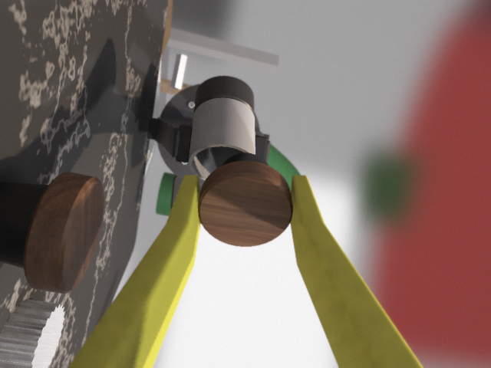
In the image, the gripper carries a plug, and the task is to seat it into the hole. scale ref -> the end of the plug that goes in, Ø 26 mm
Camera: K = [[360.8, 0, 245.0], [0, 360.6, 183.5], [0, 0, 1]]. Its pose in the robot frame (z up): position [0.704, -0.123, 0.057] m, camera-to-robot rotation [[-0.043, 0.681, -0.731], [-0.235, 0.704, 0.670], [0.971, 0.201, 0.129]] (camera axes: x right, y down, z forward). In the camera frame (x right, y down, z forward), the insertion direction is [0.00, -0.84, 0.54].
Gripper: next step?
Tilt the plug's tail end 23 degrees away from the camera, pivoting on its leading end. Move the plug 10 mm left and 1 mm toward the camera. Then push it straight in.

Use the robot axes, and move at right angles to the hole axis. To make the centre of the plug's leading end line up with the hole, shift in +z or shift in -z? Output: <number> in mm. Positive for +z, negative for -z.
-10

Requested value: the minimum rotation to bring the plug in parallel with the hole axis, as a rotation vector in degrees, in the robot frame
[-1, -6, 22]

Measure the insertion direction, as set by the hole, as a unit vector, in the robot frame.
[-0.97, -0.23, -0.10]
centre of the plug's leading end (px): (245, 175)
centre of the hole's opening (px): (222, 165)
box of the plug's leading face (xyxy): [219, 153, 271, 196]
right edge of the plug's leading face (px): (271, 176)
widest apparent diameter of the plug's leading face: 51 px
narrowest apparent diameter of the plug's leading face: 43 px
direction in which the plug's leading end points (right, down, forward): [0.00, -0.57, 0.82]
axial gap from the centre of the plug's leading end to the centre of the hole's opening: 5 mm
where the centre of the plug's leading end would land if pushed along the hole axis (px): (245, 167)
